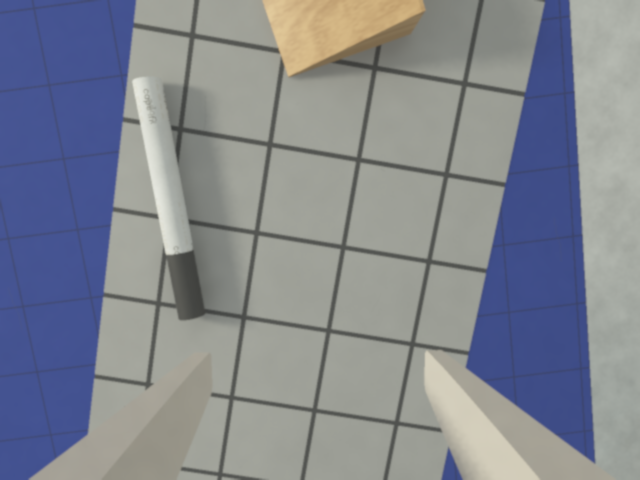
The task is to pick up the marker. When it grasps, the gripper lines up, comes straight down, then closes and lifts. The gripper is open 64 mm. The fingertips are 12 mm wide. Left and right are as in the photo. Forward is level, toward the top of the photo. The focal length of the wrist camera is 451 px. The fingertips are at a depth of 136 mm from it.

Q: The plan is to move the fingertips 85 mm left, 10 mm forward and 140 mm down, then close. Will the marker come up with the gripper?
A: Yes.
